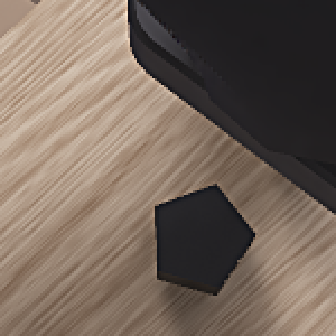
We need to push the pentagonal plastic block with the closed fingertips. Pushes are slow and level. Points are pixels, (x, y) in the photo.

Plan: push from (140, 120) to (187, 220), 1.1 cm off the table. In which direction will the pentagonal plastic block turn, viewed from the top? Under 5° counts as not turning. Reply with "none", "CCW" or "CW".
none
